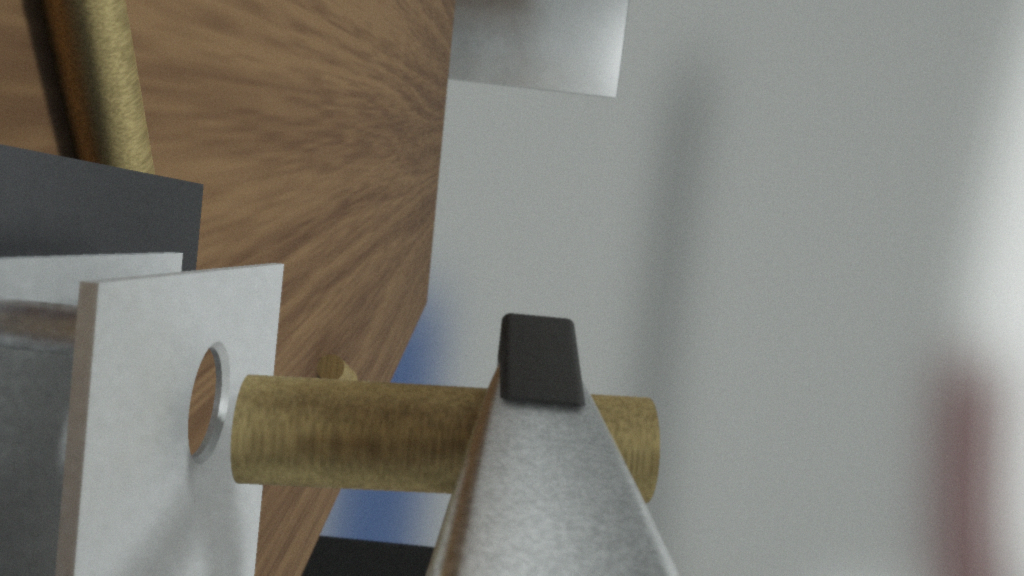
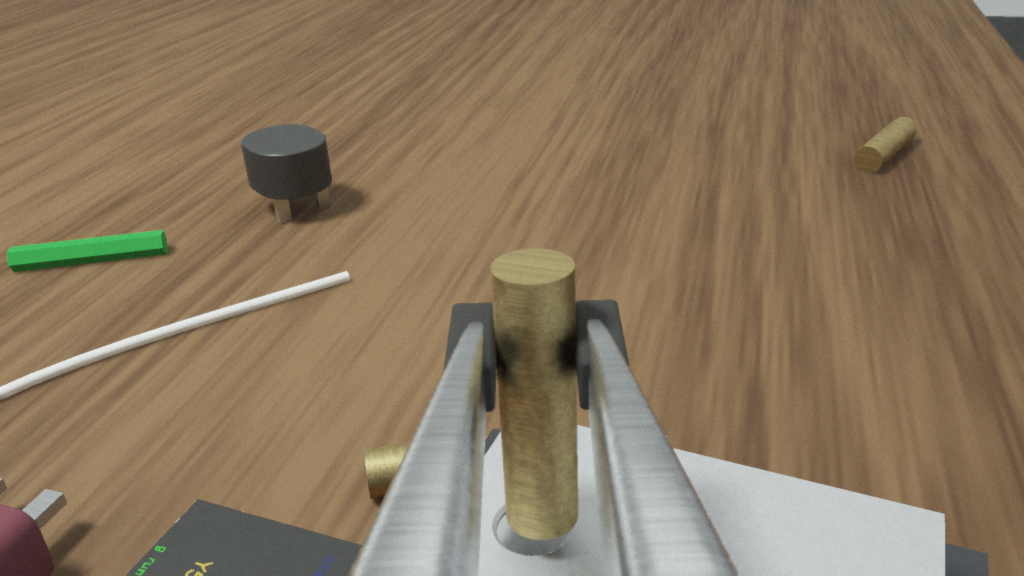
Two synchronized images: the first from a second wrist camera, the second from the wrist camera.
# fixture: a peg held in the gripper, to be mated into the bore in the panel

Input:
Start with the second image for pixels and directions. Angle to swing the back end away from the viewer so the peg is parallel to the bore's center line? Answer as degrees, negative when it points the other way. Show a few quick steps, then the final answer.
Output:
If it were straight, the peg would be seen about 45° from end-on
It's seen about 49° from end-on
Its back end leans 49 - 45 = 4° away from the viewer, so its tip points toward the viewer
So: -4
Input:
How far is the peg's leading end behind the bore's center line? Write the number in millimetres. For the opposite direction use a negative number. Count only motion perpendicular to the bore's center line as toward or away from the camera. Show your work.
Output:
The second image: tip at [542, 514], bore at [532, 524]
The first image: tip at [244, 428], bore at [210, 402]
Let g be the gap along the axis, d the offset away from the second image's camera, and s the offset to the right in the second image
s ≈ 2.1 mm
In the second image it looks 2.0 mm out along the axis: 0.7 g + 0.72 d - 0.01 s = 2.0
In the first image it looks 4.8 mm out along the axis: 0.96 g + 0.24 d + 0.17 s = 4.8
Solving: g = 5.2 mm, d = -2.2 mm
So: -2.2
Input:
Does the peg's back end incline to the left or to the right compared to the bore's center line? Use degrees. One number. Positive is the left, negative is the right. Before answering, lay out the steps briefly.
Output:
Tip at [542, 514]
50 mm back along its center line: [533, 294]
If it were straight, that would be at [537, 303]
The difference has a component of 3.5 px to the left
At about 5.73 px/mm, that's 3.5 / 5.73 = 0.6 mm
Its back end leans asin(0.6 / 50) = 1° that way, so its tip points to the right
So: 1
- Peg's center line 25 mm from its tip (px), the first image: [428, 438]
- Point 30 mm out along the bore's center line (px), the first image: [428, 425]
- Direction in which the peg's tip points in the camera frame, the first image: [-0.99, -0.07, -0.08]
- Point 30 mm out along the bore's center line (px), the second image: [528, 411]
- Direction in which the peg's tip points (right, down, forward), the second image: [0.05, 0.89, 0.45]
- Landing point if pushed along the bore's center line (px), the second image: [542, 532]
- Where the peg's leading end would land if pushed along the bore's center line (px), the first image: [205, 424]
